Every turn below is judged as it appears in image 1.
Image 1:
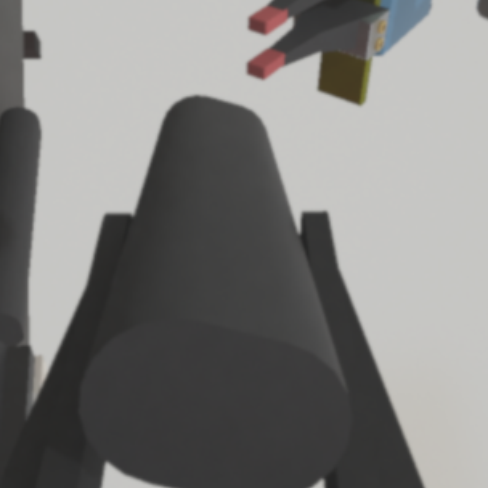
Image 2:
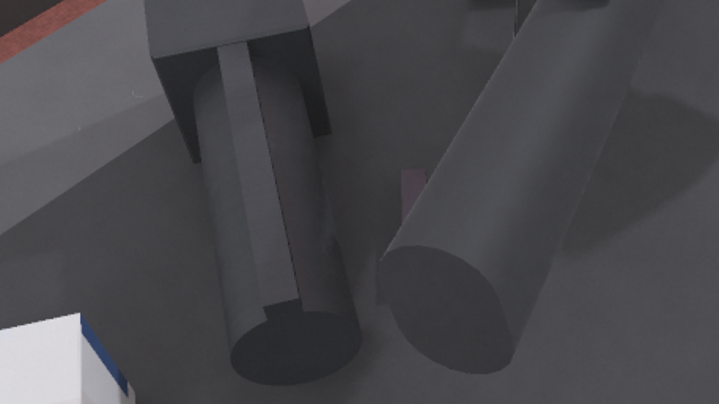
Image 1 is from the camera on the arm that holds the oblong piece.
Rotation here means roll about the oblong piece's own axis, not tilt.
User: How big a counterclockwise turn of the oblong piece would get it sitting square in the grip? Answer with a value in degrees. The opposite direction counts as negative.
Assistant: 17
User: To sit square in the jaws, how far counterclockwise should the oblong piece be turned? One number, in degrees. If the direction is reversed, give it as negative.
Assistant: 17
